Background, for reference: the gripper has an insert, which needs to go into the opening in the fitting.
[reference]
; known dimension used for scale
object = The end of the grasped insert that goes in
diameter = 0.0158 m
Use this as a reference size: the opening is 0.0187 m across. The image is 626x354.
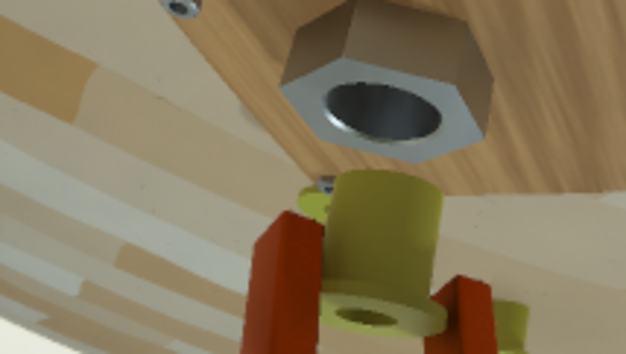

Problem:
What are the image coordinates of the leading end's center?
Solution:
[389, 191]
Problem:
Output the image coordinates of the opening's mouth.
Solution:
[382, 115]
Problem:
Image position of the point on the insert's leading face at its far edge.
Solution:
[384, 209]
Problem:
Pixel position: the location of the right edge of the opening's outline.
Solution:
[439, 127]
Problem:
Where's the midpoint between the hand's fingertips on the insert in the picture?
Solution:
[375, 260]
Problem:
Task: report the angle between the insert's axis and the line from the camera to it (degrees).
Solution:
68°
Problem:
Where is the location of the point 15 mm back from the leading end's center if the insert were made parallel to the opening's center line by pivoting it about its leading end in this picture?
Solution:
[367, 286]
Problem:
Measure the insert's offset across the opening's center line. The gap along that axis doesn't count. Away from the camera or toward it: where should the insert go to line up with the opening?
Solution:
Away from it
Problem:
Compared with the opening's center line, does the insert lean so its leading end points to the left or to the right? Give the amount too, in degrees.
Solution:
Left, 2°
